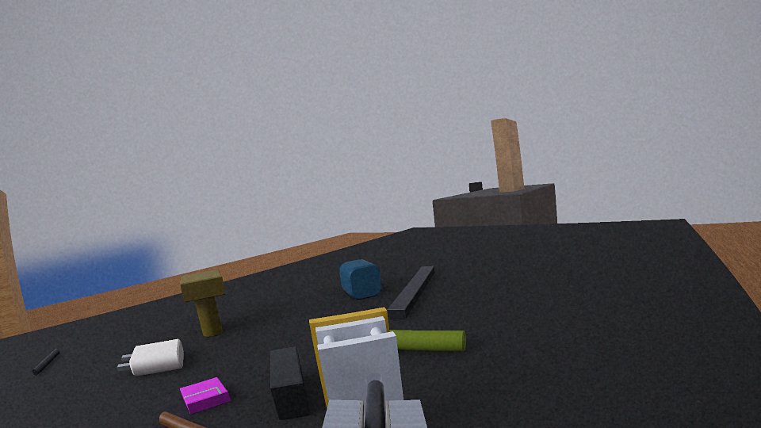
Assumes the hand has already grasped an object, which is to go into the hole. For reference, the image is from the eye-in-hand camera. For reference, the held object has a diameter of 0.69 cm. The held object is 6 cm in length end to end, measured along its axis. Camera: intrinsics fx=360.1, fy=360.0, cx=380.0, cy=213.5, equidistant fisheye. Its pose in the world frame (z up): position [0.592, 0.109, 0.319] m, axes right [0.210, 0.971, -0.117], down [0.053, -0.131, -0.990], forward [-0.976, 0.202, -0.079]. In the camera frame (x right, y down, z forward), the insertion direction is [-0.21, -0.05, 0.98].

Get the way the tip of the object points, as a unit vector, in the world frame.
[-0.97, 0.18, -0.17]

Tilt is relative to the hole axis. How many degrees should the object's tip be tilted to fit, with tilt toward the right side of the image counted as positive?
-8°

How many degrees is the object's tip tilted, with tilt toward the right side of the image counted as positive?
8°

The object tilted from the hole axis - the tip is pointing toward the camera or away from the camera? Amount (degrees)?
away, 12 degrees

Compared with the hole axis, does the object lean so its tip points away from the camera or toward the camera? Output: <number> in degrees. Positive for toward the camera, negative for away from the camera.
-12

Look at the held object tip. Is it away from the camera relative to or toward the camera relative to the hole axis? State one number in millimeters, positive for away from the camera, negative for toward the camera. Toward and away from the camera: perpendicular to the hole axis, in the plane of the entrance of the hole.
-3.7

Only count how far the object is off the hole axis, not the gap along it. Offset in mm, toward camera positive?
3.7 mm

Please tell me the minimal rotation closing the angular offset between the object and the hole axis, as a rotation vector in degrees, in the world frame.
[0, 10, 11]

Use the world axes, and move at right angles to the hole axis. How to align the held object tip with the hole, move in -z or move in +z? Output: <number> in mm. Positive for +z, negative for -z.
-3.5

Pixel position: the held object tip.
[375, 387]

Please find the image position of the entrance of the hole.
[373, 379]

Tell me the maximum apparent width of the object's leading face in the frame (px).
17 px

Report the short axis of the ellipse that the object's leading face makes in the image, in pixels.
15 px

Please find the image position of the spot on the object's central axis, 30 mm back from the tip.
[375, 420]

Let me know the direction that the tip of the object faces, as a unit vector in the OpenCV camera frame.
[-0.01, 0.09, 1.00]

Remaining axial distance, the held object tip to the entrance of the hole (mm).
12.8 mm

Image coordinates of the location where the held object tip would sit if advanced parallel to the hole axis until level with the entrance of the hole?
[369, 373]
